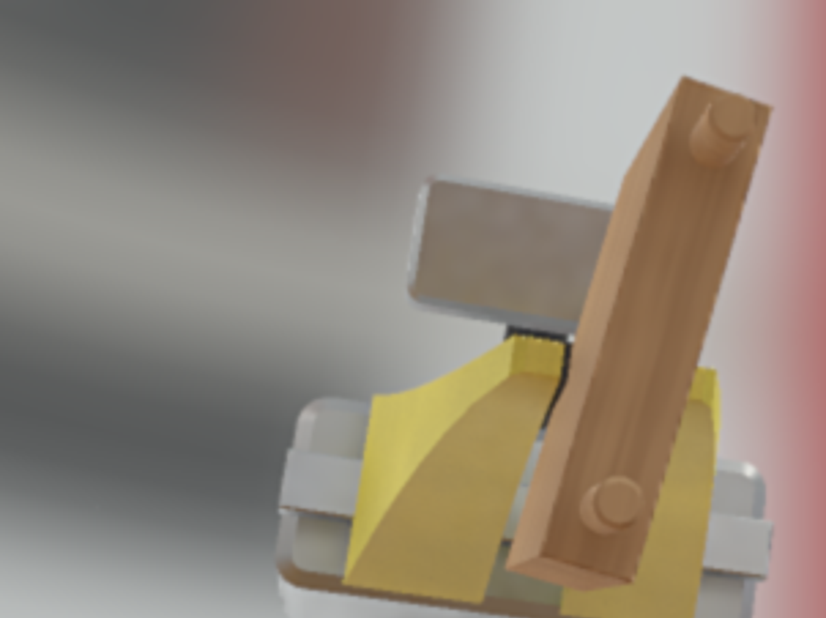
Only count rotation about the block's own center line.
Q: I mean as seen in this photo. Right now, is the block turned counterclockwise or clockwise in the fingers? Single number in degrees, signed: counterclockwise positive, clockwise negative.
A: -8
